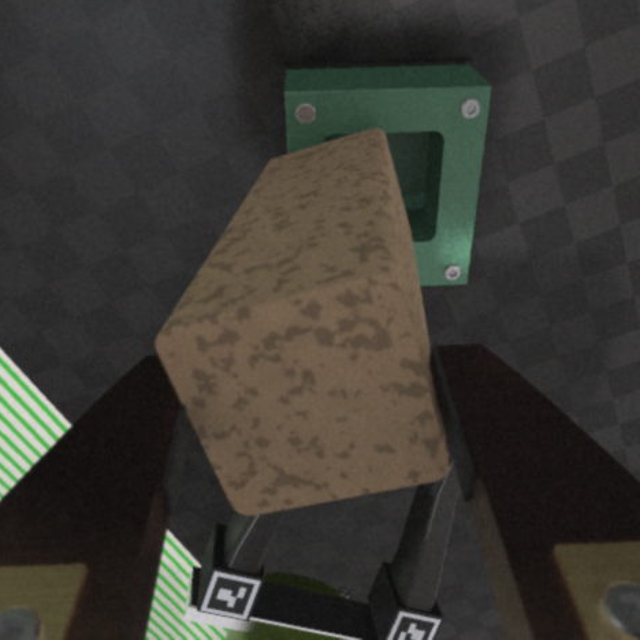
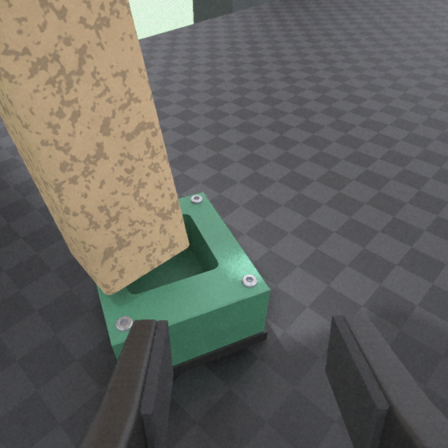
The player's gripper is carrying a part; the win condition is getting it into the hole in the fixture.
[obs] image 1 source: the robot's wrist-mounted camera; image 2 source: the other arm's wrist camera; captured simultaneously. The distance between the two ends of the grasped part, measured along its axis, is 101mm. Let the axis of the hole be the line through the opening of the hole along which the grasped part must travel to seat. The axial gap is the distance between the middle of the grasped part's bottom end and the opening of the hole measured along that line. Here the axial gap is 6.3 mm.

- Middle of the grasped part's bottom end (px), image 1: (340, 201)
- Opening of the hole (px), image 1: (381, 190)
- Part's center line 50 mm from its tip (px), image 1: (329, 268)
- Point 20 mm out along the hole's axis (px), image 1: (389, 220)
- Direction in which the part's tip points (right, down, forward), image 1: [0.07, -0.44, 0.89]
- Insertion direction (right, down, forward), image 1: [-0.03, -0.55, 0.83]
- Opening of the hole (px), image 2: (162, 249)
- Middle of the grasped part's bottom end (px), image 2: (128, 247)
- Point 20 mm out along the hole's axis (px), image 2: (156, 209)
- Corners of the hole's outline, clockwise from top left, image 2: (109, 234), (188, 212), (221, 267), (129, 296)
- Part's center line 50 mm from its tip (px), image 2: (77, 115)
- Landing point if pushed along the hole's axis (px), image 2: (131, 259)
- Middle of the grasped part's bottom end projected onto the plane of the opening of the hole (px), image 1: (339, 192)
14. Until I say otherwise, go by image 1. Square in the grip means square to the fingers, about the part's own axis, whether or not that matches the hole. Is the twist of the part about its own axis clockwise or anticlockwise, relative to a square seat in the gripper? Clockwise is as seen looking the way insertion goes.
Anticlockwise
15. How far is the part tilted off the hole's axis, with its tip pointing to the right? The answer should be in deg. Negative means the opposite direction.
4.1
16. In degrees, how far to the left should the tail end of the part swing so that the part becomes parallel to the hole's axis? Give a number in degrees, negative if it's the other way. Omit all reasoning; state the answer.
-4.1
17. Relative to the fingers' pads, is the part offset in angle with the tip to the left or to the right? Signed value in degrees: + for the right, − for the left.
5.7
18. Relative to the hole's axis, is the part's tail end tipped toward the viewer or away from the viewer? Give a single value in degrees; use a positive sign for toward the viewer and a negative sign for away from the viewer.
8.2
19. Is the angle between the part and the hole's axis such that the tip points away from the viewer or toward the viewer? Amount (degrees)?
Away, 8.2°
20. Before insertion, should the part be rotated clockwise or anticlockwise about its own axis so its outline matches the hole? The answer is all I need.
Clockwise
